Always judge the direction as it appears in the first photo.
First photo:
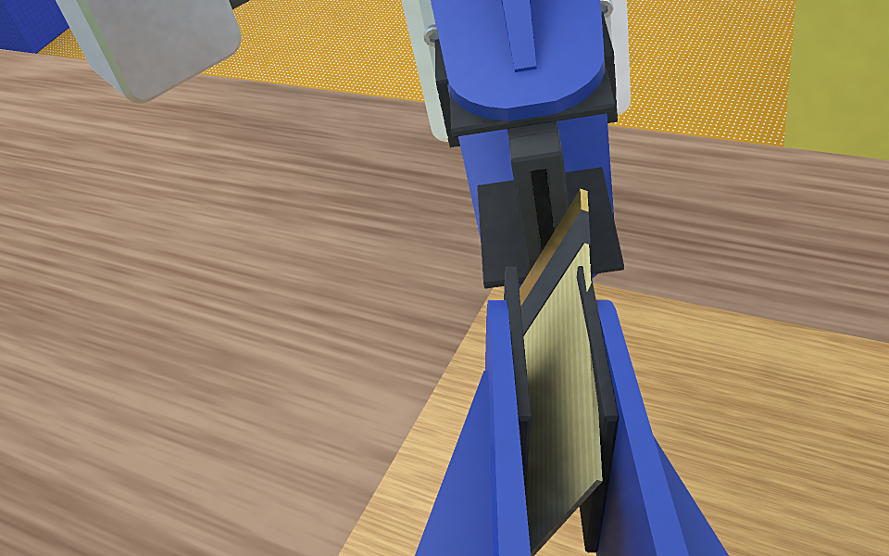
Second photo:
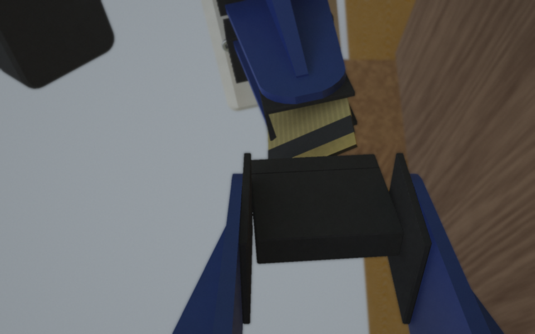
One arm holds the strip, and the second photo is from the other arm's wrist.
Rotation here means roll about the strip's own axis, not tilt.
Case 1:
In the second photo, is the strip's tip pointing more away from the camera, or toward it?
toward
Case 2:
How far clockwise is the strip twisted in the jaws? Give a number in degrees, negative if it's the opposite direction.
20.0
